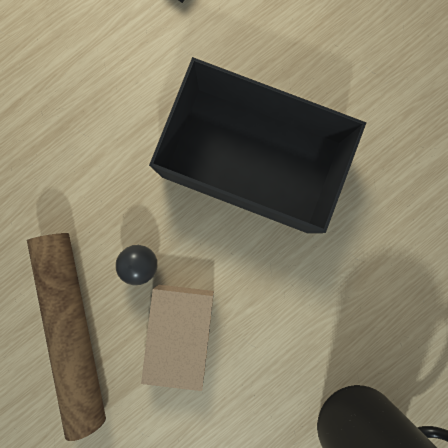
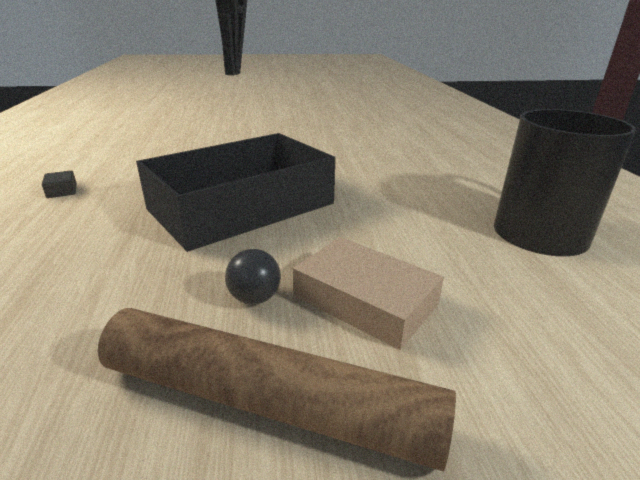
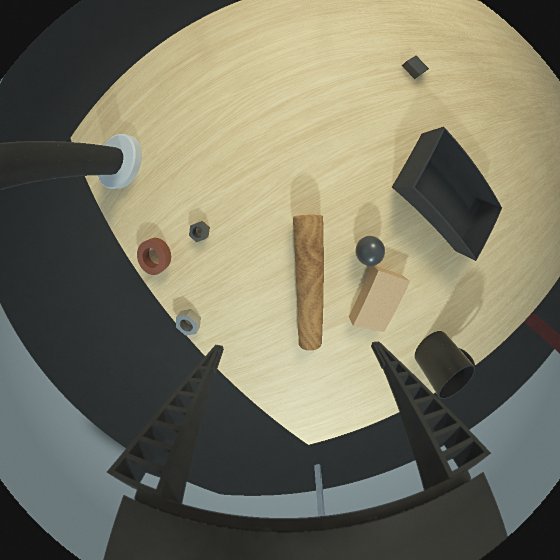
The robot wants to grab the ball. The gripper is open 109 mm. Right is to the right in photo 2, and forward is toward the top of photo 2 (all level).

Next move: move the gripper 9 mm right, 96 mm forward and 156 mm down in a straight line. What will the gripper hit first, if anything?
The rod
